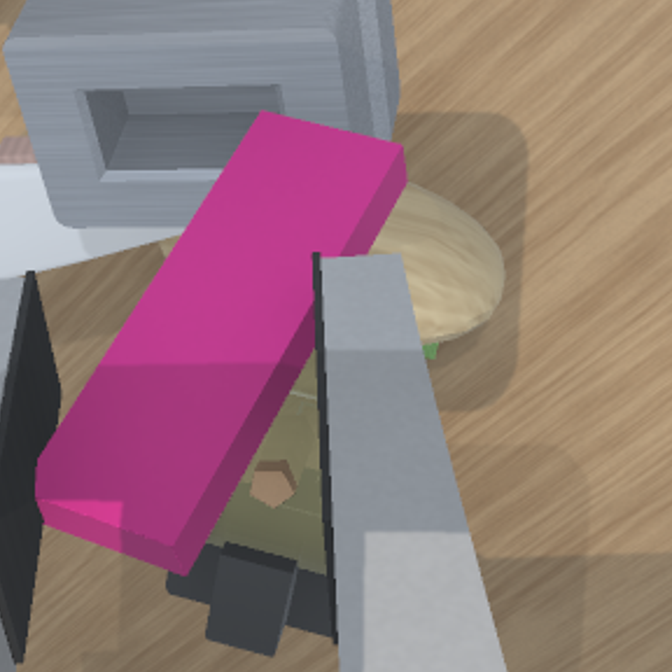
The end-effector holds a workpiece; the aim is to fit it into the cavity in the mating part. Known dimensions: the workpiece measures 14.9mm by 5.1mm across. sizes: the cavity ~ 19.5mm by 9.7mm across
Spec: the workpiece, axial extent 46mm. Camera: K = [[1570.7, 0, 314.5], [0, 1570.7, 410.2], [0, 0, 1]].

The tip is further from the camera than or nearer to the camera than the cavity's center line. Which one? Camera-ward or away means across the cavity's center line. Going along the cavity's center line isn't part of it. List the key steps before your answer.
Tip at (334, 145), cavity at (186, 134)
Gap along the axis ≈ 4.4 mm
Pushed straight in, it lands at (341, 118)
Its miss has a component of 61.8 px nearer to the camera
Scale that way ≈ 8.15 px/mm
Offset = 61.8 / 8.15 = 7.6 mm
Answer: nearer
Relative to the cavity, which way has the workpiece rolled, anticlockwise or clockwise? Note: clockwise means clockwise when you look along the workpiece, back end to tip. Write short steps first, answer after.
Across its tip, its midline runs from (266, 128) to (405, 163)
Matched to the cavity, that would run from (266, 130) to (405, 160)
So it's rolled about 3° clockwise
Answer: clockwise
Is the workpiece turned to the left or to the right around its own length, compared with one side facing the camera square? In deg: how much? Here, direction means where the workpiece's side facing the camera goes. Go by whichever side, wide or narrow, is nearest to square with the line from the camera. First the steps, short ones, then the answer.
Across its tip, its midline runs from (266, 128) to (405, 163)
Square to the camera, that would run from (268, 104) to (400, 186)
So it's rolled about 28° to the left
Answer: left, 28°
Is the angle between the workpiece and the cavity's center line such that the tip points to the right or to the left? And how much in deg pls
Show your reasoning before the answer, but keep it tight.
Tip at (334, 145)
30 mm back along its center line: (189, 387)
If it were straight, that would be at (282, 361)
The difference has a component of 79.3 px to the left
At about 11.81 px/mm, that's 79.3 / 11.81 = 6.7 mm
Its back end leans asin(6.7 / 30) = 13° that way, so its tip points to the right
Answer: right, 13°
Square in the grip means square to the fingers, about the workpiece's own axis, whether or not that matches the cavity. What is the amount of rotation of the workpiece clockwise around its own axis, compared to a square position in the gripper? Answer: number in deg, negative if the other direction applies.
-6
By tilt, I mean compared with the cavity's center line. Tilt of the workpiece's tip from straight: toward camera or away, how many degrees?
Toward, 17°
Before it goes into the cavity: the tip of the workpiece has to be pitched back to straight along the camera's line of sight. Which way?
Away from the lens
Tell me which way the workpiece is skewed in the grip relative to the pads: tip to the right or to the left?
right
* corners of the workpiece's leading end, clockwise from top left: (261, 109), (403, 144), (408, 181), (270, 146)
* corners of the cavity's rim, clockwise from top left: (82, 96), (273, 91), (288, 172), (104, 175)
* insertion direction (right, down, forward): [0.15, -0.71, 0.69]
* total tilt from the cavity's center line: 21°
